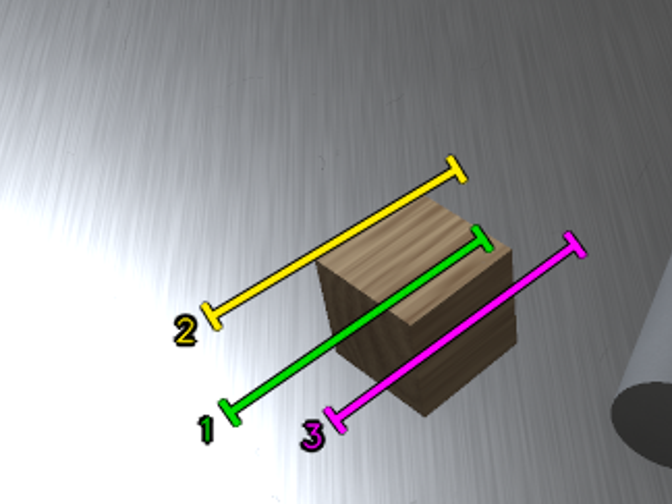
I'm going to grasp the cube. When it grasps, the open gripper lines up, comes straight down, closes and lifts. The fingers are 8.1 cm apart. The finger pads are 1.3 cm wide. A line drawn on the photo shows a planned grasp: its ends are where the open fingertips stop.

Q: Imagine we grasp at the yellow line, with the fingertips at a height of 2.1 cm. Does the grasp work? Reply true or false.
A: false
